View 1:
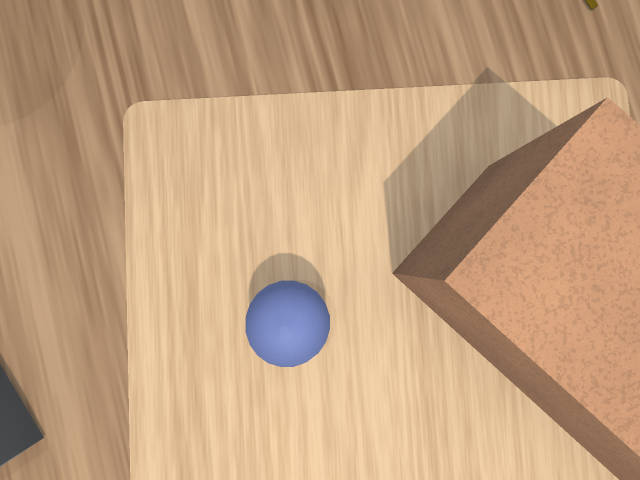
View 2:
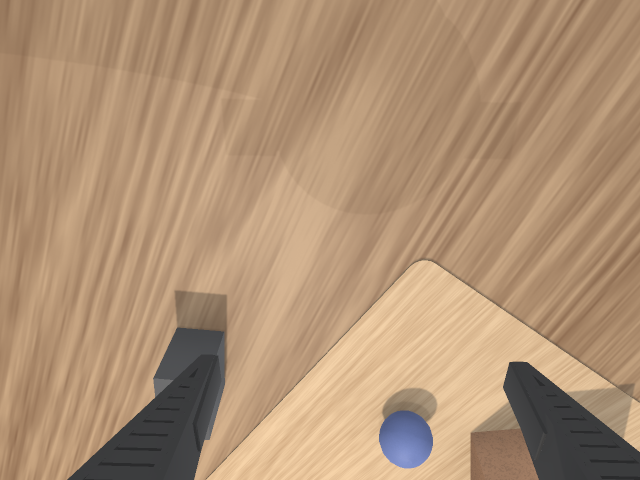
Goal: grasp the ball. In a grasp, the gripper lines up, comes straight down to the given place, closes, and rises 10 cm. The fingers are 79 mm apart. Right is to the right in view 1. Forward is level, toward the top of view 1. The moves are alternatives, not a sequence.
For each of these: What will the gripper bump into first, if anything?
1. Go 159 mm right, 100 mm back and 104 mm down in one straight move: Nothing
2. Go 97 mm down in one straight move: Nothing
